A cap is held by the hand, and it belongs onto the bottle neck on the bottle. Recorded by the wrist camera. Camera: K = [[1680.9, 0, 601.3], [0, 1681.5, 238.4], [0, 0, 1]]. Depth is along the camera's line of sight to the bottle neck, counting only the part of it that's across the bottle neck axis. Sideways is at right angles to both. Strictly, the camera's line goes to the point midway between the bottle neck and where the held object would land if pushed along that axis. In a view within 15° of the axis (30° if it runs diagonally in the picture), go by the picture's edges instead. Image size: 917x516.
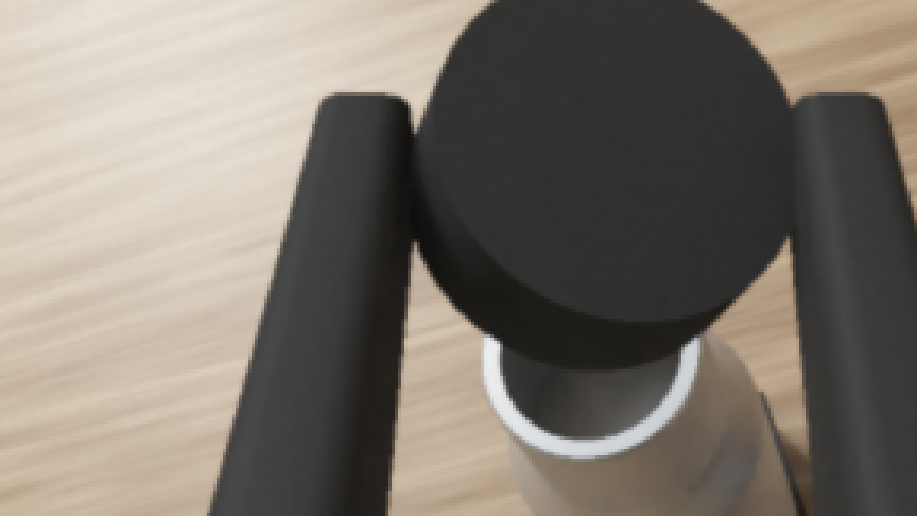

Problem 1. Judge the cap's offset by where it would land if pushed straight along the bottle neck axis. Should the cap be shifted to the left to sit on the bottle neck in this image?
Yes

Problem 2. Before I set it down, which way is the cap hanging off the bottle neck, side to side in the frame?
Right

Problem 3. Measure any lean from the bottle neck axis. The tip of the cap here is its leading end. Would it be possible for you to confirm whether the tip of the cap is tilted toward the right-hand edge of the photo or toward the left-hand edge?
It is tilted toward the left-hand edge.

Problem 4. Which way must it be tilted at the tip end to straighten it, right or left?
right

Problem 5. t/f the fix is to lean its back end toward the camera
false

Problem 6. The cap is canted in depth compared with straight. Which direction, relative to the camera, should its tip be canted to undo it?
Toward the camera
